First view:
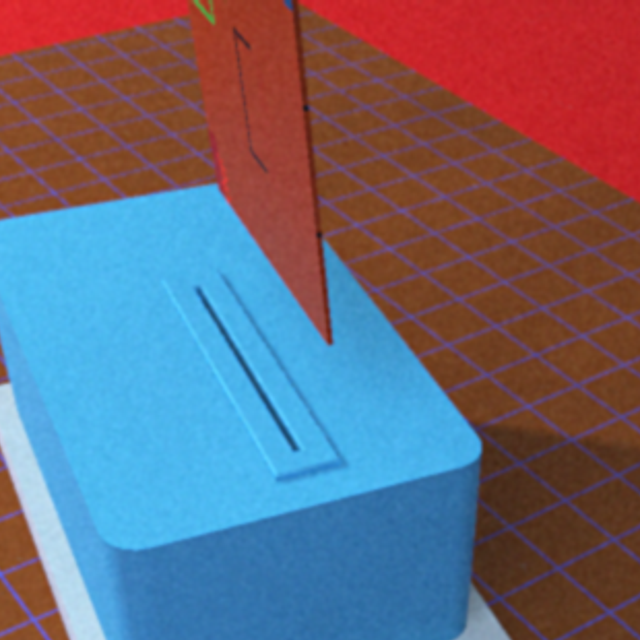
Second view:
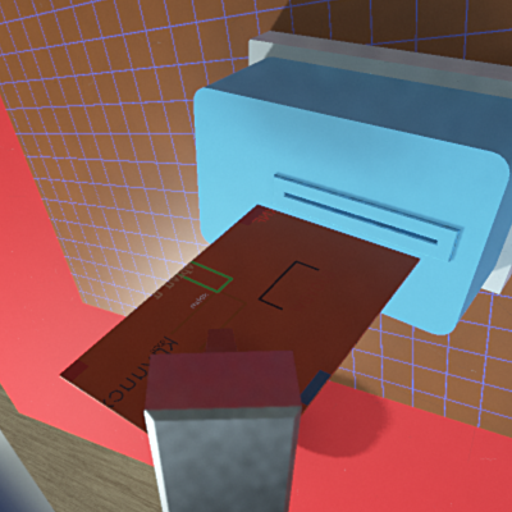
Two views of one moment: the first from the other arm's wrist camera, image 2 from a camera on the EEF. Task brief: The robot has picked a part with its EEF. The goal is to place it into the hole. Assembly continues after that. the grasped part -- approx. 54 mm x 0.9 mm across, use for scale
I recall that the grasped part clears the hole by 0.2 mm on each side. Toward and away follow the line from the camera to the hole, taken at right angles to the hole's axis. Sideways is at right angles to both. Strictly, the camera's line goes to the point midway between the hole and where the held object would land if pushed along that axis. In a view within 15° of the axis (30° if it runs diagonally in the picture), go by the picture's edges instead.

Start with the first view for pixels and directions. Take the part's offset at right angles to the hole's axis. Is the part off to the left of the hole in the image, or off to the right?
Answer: It's off to the right.
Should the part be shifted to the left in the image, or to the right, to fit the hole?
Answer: It should be shifted to the left.
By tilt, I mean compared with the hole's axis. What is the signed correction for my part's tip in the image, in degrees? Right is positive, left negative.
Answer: -4°
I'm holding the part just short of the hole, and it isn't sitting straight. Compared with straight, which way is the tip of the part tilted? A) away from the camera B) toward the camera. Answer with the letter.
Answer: A
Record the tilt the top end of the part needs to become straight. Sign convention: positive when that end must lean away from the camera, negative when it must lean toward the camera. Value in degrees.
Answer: 2°
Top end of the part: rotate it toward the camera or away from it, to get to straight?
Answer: Away
